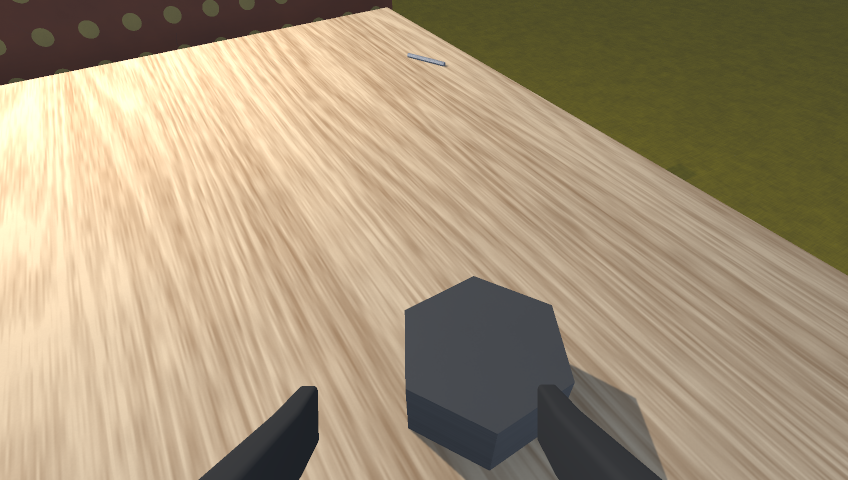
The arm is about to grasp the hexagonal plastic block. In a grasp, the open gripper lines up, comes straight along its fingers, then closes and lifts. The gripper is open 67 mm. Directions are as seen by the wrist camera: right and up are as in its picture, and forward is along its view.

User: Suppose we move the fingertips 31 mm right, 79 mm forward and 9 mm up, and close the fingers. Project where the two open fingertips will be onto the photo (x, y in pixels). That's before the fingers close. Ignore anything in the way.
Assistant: (420, 333) and (561, 332)

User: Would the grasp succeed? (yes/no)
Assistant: no

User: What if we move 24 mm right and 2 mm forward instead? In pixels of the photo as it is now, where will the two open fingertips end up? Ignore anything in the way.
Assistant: (396, 412) and (612, 411)

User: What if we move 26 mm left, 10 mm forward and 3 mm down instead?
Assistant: (246, 411) and (451, 410)
